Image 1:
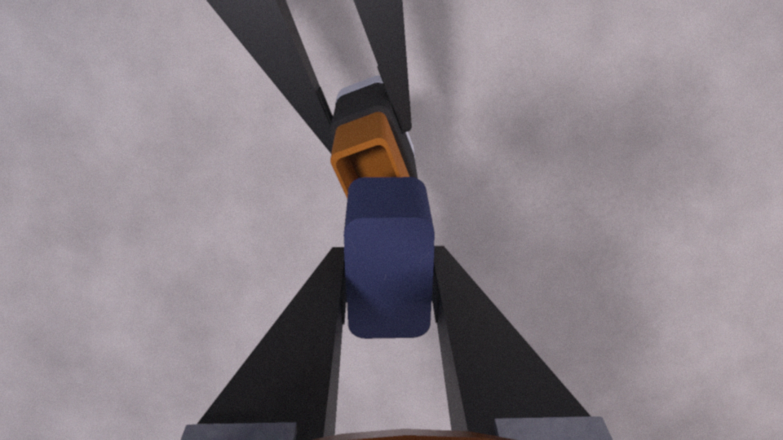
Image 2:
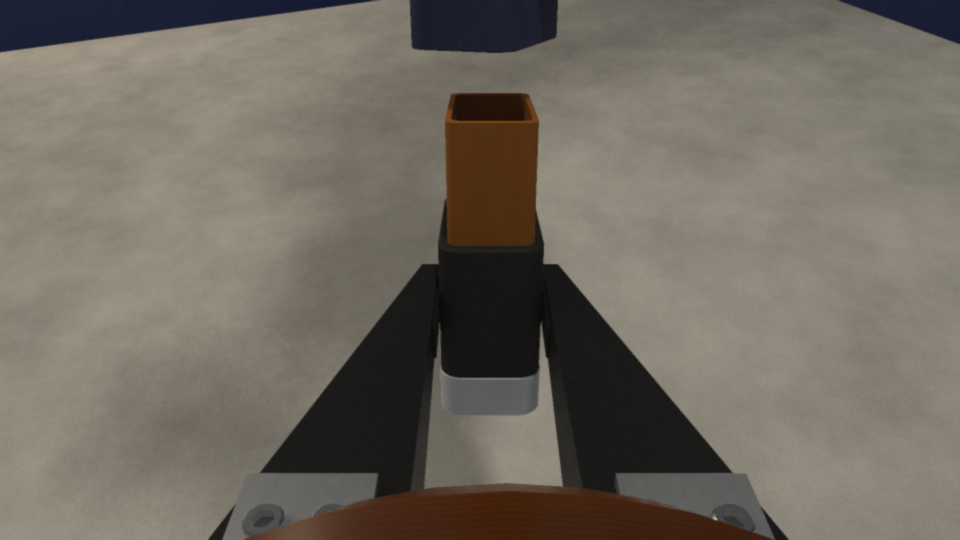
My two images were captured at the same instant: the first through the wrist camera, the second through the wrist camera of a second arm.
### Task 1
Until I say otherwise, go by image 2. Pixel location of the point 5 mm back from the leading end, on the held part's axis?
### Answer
[489, 16]

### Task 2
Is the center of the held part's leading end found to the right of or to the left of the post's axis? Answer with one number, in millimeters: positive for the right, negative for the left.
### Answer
0

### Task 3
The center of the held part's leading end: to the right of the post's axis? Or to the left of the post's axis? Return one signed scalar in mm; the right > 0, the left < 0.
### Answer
0

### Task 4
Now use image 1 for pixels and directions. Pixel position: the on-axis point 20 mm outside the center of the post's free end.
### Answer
[375, 226]

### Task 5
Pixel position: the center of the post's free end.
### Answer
[376, 193]

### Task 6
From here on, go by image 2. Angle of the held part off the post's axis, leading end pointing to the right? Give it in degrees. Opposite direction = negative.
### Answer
0

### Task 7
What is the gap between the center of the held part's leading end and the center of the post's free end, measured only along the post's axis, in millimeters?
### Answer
11

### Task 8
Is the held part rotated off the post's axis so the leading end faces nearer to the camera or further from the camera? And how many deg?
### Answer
0°

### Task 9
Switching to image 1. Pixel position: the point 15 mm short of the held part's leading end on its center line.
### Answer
[388, 264]

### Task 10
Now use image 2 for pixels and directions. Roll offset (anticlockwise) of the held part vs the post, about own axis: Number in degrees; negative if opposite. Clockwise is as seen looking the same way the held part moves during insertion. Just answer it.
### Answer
-20

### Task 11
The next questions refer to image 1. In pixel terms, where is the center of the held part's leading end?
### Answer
[387, 234]

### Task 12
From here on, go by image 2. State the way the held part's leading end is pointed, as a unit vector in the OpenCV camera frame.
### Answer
[0.00, 0.91, 0.41]

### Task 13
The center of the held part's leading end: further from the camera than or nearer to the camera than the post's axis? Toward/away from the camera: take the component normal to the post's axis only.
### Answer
Further

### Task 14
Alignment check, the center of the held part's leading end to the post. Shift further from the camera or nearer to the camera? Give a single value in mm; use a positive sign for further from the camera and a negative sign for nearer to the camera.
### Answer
-8

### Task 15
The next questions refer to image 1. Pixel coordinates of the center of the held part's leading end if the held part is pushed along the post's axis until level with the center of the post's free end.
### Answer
[386, 215]

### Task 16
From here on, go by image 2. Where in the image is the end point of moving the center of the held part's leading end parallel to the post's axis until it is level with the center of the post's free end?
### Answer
[488, 99]

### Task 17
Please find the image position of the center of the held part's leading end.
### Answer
[489, 42]

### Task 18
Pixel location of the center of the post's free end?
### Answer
[490, 106]

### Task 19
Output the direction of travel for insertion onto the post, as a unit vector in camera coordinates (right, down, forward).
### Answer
[0.00, 0.91, 0.41]
